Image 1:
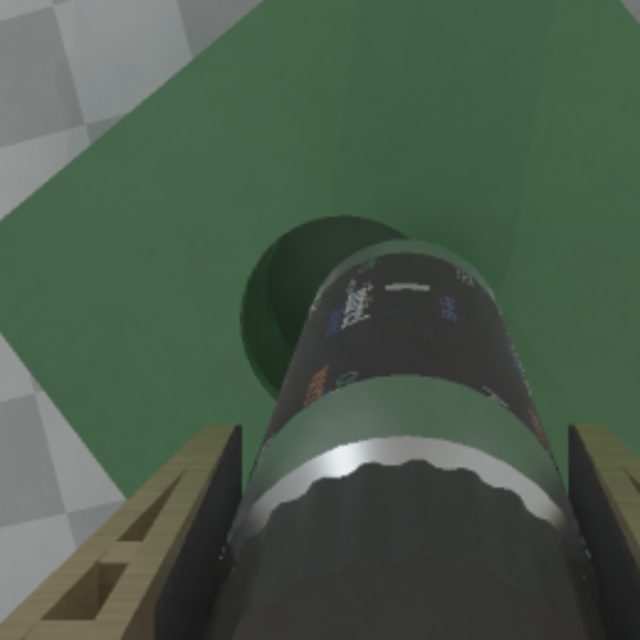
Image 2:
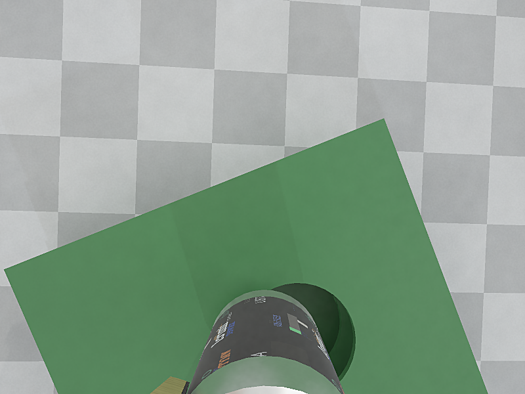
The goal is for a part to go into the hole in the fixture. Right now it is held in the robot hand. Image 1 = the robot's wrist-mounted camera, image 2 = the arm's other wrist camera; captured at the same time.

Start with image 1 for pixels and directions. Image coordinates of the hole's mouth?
(345, 323)

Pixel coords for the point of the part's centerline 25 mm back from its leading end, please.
(405, 398)

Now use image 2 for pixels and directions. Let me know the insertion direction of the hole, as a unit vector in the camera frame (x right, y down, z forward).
[-0.09, -0.02, 1.00]

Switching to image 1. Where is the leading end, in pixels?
(405, 333)

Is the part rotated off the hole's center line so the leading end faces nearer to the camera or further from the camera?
Further

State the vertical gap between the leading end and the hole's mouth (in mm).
6.2

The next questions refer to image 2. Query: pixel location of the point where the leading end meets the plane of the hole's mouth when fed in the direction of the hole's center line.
(262, 335)

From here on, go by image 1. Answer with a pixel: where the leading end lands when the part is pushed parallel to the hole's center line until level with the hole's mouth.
(408, 320)

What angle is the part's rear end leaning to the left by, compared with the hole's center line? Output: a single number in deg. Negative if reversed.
-4.8

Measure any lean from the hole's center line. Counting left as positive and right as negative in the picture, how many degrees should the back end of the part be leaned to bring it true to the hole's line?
4.8°

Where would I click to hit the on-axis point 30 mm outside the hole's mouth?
(310, 397)

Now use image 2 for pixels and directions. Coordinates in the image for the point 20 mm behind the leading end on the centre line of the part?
(264, 368)

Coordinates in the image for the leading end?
(264, 342)

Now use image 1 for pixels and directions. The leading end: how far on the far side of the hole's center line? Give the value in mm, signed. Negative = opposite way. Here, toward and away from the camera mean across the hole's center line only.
-4.6

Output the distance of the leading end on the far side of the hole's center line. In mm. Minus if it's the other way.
-4.6

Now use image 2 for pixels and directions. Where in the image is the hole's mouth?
(296, 342)

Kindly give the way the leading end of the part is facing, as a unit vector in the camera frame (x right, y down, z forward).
[0.00, 0.00, 1.00]

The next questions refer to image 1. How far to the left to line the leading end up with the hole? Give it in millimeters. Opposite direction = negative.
10.7

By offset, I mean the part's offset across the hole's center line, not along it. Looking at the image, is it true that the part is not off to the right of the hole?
No

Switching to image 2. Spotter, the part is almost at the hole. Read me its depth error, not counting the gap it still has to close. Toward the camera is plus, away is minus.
+6.4 mm

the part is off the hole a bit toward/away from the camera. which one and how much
toward, 6.4 mm
